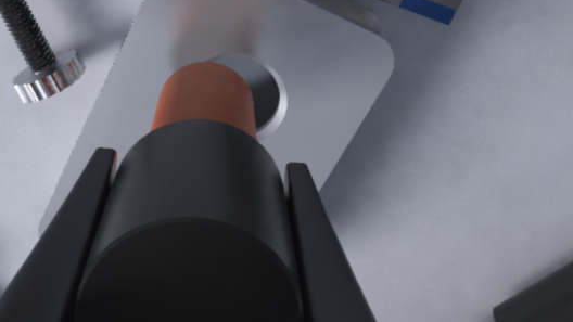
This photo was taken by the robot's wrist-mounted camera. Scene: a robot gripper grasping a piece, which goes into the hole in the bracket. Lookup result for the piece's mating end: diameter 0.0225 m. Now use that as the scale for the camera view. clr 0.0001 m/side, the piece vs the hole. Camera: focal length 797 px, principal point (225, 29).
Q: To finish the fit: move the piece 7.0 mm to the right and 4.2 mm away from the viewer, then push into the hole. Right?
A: Not yet. Tilt the piece's tail end 7° away from the viewer, pivoting on its tip. Then make that move, and guide it straight in.
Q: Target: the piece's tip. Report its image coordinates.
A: (205, 107)
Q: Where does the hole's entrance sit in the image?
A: (235, 101)
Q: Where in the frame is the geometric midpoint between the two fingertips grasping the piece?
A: (199, 180)
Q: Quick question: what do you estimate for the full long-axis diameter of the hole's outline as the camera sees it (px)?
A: 90 px
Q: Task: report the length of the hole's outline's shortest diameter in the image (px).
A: 80 px
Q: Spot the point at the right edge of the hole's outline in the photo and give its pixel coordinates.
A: (279, 105)
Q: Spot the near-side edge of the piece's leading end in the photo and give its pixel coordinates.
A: (210, 61)
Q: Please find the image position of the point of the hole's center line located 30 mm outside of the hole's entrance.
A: (231, 162)
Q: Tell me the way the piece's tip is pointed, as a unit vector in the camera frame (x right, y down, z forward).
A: [0.00, -0.24, 0.97]
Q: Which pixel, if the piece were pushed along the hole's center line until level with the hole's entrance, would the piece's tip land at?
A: (209, 83)
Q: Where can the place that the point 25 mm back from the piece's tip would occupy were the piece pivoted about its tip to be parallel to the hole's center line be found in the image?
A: (197, 162)
